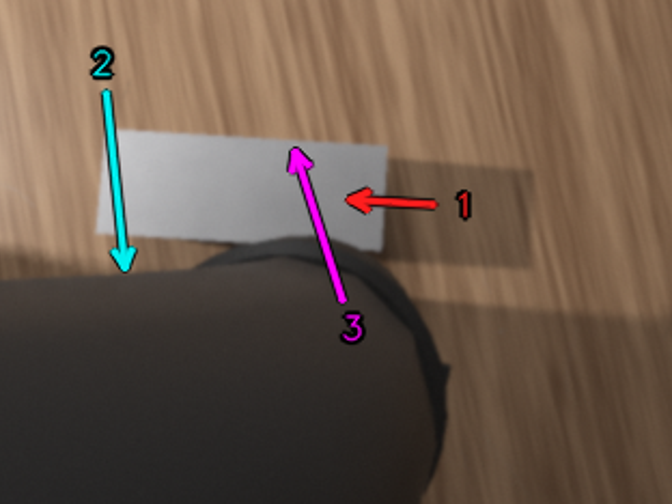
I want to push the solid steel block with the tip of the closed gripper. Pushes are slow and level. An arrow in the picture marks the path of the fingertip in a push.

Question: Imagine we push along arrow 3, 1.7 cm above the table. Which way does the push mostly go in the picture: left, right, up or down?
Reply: up

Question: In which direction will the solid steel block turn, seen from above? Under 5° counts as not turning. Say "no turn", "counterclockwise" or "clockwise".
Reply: counterclockwise
